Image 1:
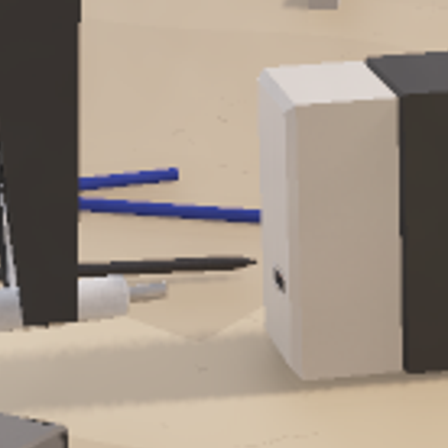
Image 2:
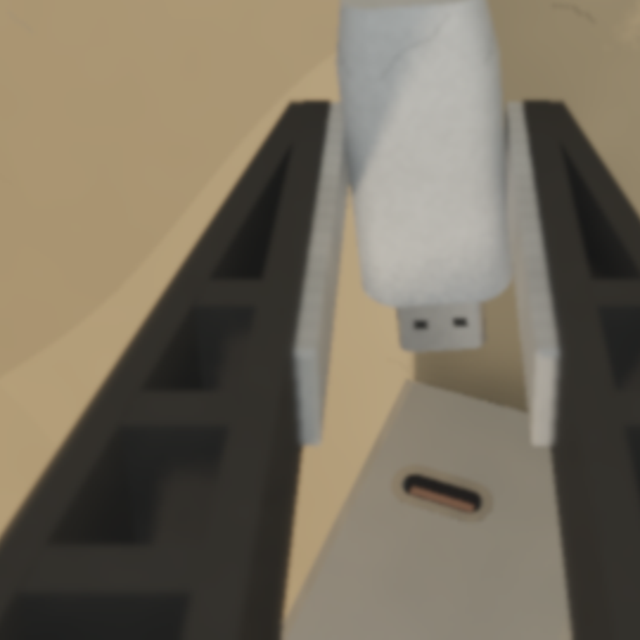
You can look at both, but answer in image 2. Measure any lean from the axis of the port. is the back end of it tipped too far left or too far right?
left
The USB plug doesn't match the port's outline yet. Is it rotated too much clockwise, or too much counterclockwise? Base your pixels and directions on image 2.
It's rotated too much counterclockwise.
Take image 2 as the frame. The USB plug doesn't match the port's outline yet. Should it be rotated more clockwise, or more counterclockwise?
It should be rotated more clockwise.
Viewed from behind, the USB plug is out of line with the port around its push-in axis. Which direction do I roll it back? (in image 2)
Clockwise
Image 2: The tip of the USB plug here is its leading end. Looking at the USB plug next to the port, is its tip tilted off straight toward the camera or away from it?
Its tip is tilted off toward the camera.
